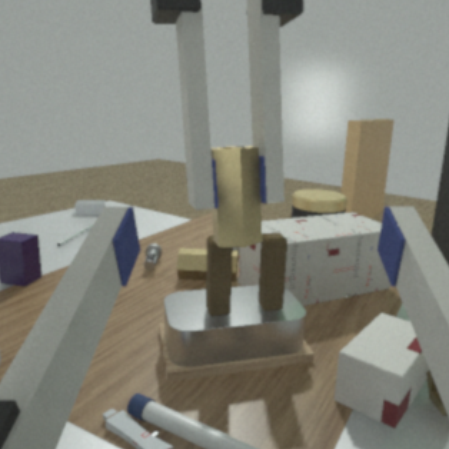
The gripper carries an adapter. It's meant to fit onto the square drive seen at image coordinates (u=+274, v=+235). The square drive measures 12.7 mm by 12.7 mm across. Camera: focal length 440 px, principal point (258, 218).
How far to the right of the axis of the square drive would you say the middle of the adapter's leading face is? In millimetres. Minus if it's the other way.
-20

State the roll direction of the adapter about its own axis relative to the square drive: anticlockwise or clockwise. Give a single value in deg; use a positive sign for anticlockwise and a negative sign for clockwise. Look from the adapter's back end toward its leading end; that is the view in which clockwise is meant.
1

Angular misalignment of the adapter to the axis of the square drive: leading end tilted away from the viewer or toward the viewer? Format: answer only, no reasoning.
toward

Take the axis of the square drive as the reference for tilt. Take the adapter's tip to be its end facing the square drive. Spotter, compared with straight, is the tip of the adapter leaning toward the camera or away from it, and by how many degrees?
Toward the camera, 4°

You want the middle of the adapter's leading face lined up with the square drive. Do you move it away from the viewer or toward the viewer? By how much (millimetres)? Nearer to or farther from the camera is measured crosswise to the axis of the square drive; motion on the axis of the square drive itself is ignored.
Hard to tell from this view: probably between 19 mm away and 31 mm away. I'd look again from closer, or from another side.

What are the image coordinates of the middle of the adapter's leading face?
(237, 241)

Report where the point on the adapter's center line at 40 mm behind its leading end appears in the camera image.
(234, 166)

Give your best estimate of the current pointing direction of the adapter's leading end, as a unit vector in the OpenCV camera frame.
[0.04, 0.98, 0.20]

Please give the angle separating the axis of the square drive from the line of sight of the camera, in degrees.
73°

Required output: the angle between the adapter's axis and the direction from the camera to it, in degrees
75°

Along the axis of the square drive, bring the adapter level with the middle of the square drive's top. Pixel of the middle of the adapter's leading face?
(237, 247)
